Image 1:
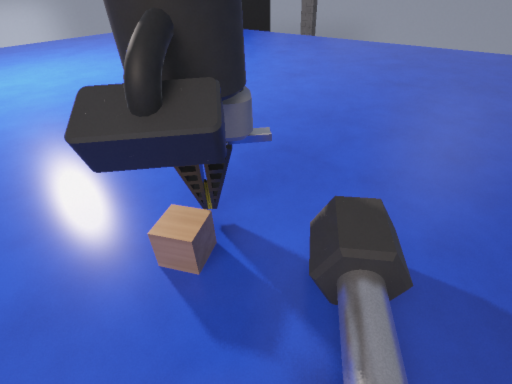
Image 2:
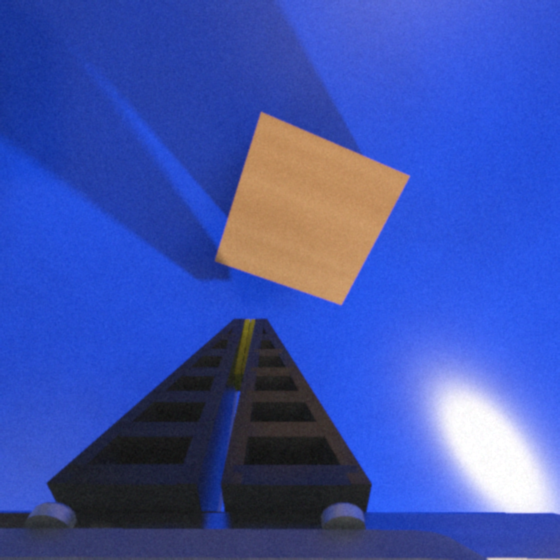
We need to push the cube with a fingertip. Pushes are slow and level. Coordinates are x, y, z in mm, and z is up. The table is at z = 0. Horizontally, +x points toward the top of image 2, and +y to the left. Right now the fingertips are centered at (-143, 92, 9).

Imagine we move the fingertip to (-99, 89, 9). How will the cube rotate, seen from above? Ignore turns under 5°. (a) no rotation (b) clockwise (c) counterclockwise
b

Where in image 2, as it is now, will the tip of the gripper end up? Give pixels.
(255, 179)

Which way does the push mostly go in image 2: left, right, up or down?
up

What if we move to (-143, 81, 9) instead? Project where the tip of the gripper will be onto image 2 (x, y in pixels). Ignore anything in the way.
(284, 326)
